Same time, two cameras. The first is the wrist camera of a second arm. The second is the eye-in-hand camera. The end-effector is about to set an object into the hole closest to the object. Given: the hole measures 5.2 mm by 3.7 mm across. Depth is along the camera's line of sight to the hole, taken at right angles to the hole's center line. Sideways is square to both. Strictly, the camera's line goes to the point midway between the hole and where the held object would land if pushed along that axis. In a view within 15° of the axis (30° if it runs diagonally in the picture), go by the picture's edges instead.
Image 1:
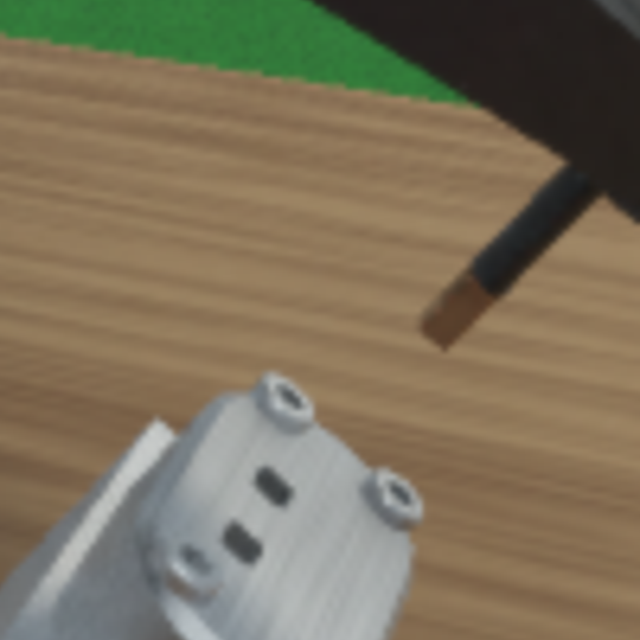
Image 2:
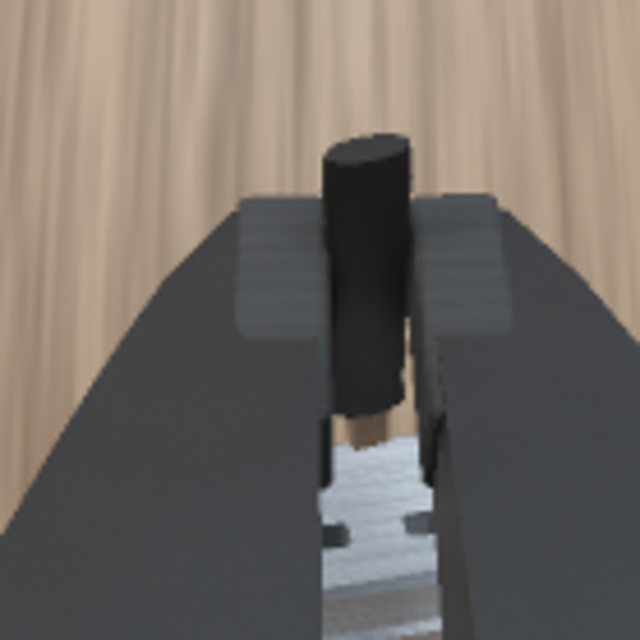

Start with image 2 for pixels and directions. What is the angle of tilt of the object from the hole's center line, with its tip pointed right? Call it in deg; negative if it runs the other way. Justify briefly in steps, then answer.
Tip at [368, 436]
30 mm back along its center line: [367, 254]
If it were straight, that would be at [395, 252]
The difference has a component of 27.0 px left
At about 10.5 px/mm, that's 27.0 / 10.5 = 2.6 mm
Its back end leans asin(2.6 / 30) = 5° that way, so its tip points right
Answer: 5

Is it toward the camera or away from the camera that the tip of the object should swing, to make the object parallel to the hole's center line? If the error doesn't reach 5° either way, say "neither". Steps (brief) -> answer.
Tip at [368, 436]
30 mm back along its center line: [367, 254]
If it were straight, that would be at [395, 252]
The difference has a component of 5.2 px toward the camera
At about 7.33 px/mm, that's 5.2 / 7.33 = 0.7 mm
Its back end leans asin(0.7 / 30) = 1° that way, so its tip points away from the camera
Answer: neither

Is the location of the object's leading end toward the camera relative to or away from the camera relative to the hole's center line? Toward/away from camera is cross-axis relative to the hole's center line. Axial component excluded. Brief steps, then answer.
Image 2: tip at [368, 436], hole at [330, 536]
Image 1: tip at [433, 334], hole at [273, 487]
Let g be the gap along the axis, d the offset away from image 2's camera, and s the offset to the right in image 2
s ≈ 2.9 mm
In image 2 it looks 11.9 mm out along the axis: 0.52 g + 0.86 d - 0.02 s = 11.9
In image 1 it looks 18.1 mm out along the axis: 0.91 g - 0.08 d - 0.41 s = 18.1
Solving: g = 21.3 mm, d = 1.0 mm
Answer: away
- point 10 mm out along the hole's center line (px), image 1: [348, 411]
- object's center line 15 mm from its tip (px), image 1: [560, 203]
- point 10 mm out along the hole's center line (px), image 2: [335, 495]
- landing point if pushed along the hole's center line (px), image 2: [353, 532]
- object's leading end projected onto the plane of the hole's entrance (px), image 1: [267, 501]
